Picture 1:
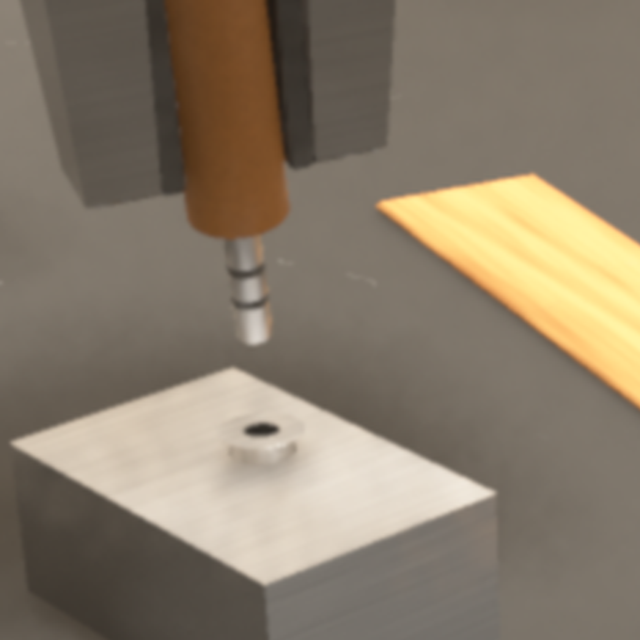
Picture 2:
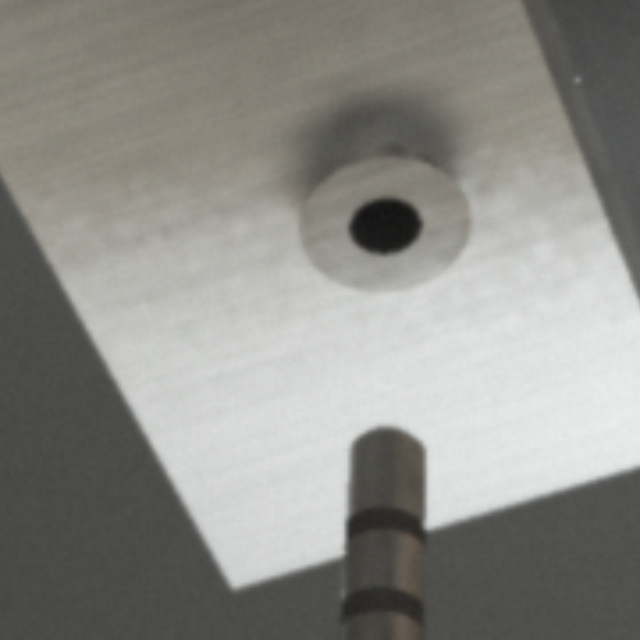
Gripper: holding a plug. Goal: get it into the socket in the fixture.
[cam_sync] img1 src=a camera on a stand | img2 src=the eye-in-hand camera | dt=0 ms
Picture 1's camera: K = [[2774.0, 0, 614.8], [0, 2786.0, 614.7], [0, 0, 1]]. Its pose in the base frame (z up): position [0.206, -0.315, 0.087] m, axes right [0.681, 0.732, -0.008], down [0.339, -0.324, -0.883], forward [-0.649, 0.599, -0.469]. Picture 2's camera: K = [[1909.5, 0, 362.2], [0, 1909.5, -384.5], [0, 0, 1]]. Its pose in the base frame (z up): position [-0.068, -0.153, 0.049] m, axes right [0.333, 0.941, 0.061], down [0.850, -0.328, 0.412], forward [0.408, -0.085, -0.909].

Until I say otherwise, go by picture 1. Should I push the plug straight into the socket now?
Not yet. Swing the plug's back end 3° right and 11° to the far side, pivoting on its tip. Move the plug 2.7 mm to the far side. Then push it straight in.
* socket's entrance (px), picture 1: (261, 430)
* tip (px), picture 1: (255, 337)
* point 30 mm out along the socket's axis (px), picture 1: (240, 137)
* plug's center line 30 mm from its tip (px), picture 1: (217, 57)
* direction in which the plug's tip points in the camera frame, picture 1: [0.03, 0.77, 0.64]
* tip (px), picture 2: (388, 440)
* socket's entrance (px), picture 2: (385, 225)
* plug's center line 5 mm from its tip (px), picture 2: (384, 547)
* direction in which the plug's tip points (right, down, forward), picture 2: [0.04, -0.57, 0.82]
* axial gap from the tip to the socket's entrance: 11.0 mm
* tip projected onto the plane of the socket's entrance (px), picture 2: (372, 266)
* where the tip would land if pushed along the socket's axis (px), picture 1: (262, 441)
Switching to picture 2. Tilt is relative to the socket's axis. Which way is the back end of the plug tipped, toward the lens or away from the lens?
Away from the lens
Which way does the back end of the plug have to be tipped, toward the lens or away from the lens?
Toward the lens
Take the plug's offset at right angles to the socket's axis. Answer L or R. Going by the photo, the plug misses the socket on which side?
L
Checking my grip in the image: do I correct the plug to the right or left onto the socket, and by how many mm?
Right, 0.9 mm
